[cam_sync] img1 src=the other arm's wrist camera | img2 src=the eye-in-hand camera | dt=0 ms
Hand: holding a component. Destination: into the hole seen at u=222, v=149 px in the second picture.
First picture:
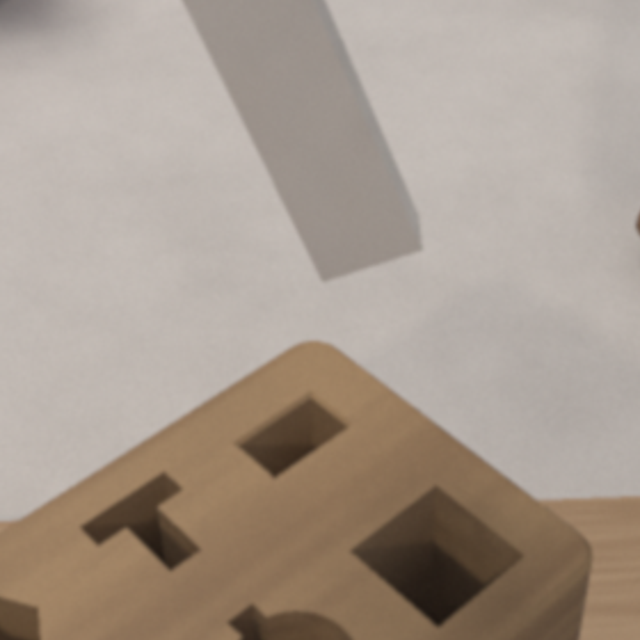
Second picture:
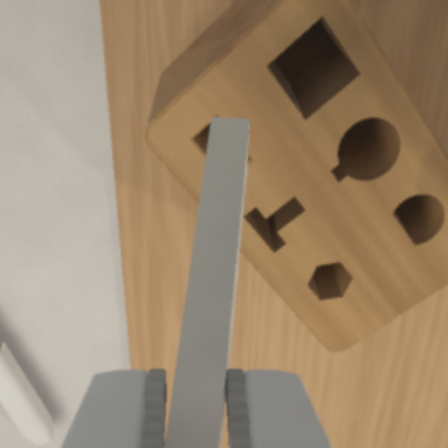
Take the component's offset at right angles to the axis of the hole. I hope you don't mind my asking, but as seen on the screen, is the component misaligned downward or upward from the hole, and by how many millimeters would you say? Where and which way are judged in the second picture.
Upward, 9 mm

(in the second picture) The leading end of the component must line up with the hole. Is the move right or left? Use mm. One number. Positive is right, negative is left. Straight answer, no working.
-1

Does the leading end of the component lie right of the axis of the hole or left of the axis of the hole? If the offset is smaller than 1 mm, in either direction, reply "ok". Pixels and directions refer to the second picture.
ok

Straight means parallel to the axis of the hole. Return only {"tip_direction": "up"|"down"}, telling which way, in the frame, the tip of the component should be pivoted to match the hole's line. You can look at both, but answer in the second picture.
{"tip_direction": "down"}

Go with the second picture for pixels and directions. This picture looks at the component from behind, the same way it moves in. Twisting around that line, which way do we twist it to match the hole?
Counterclockwise.

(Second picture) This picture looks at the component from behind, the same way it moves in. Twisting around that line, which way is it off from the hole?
Clockwise.

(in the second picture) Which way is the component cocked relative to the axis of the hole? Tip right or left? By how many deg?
right, 5°

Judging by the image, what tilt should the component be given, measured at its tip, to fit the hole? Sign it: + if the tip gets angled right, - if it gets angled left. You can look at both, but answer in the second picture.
-5°

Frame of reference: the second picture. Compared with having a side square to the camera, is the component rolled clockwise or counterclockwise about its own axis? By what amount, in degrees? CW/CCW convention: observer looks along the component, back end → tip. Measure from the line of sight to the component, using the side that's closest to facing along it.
counterclockwise, 4°

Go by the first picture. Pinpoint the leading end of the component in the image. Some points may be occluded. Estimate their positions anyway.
(371, 249)

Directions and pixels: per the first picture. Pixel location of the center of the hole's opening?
(293, 433)

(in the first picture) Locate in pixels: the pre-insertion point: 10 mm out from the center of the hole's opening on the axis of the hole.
(290, 374)

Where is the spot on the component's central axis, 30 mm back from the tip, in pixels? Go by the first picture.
(258, 7)

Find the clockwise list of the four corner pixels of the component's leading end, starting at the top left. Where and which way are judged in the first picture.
(322, 247), (419, 216), (422, 250), (322, 282)

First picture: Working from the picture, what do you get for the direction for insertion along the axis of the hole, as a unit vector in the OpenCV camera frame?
[0.00, 0.78, 0.63]

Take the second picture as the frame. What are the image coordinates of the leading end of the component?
(229, 146)

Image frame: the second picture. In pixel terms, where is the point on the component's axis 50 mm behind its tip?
(201, 390)

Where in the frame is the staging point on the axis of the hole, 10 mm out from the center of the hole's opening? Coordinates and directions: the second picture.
(222, 164)

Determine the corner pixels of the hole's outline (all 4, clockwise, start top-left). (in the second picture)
(192, 139), (216, 117), (251, 159), (226, 180)

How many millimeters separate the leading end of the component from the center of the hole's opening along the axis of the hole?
29 mm

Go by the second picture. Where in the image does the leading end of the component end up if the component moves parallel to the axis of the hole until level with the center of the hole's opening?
(226, 104)

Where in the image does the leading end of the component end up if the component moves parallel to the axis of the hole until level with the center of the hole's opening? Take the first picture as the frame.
(369, 436)
